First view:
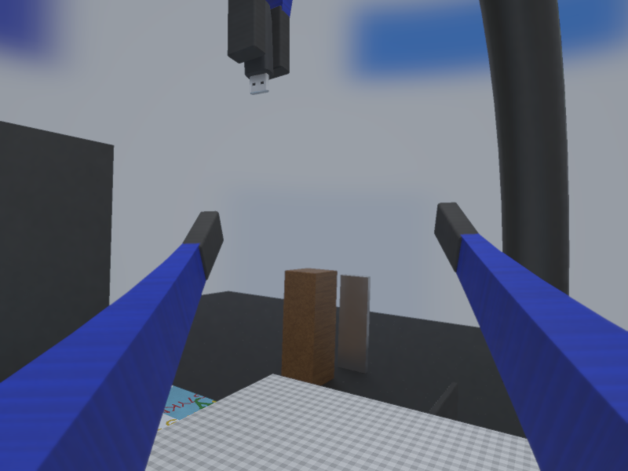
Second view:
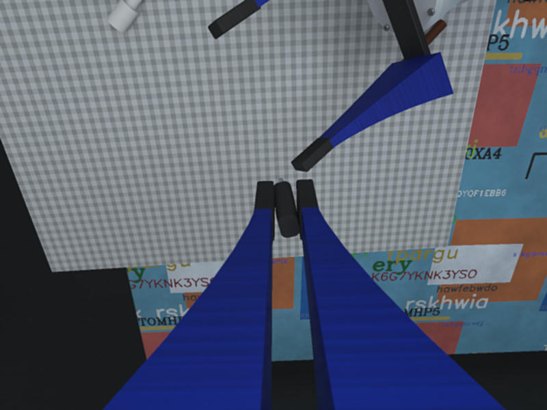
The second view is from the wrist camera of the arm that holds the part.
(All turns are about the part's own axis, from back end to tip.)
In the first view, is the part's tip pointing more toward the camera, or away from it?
toward
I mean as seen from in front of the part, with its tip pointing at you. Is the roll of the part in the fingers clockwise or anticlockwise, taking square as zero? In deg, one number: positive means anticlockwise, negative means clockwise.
-11.4
